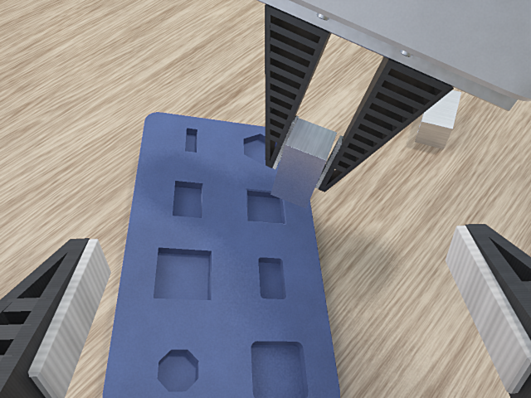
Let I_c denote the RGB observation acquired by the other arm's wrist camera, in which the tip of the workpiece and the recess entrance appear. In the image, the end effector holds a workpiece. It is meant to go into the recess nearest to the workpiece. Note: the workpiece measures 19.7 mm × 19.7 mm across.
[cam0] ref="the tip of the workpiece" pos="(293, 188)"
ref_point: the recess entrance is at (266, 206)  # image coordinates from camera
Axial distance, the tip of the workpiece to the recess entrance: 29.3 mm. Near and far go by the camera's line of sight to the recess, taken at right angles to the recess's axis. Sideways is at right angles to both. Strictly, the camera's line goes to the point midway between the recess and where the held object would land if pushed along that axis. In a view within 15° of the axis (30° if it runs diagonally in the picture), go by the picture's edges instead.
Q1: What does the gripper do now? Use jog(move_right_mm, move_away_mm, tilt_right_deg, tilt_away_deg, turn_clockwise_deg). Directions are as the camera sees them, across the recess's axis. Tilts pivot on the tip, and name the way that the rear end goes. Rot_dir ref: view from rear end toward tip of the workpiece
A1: jog(-9.8, 4.1, 4, 2, -24)

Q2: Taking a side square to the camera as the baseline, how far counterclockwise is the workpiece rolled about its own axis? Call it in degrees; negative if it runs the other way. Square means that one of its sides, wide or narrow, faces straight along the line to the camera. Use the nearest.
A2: -2
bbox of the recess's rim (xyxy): [247, 189, 285, 223]
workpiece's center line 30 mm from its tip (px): (307, 149)
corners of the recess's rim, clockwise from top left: (247, 189), (282, 193), (285, 223), (248, 220)
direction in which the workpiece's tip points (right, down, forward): [-0.16, 0.59, 0.79]
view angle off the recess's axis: 38°
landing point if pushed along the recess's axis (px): (278, 218)
